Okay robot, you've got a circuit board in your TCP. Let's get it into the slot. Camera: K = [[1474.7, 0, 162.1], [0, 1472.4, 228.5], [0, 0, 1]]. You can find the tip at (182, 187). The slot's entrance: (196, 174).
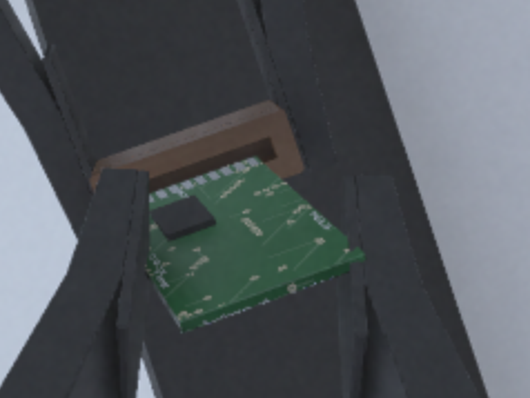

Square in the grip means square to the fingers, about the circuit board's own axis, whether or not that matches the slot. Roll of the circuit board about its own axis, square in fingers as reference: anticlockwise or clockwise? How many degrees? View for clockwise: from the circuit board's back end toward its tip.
17° anticlockwise

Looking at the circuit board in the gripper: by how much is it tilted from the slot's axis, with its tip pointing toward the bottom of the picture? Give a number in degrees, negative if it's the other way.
-8
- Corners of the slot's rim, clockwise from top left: (115, 190), (270, 136), (278, 158), (123, 212)
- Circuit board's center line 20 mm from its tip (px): (216, 226)
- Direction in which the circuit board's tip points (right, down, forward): [-0.21, -0.29, 0.93]
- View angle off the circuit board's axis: 20°
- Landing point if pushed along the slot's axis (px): (181, 177)
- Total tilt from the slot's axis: 15°
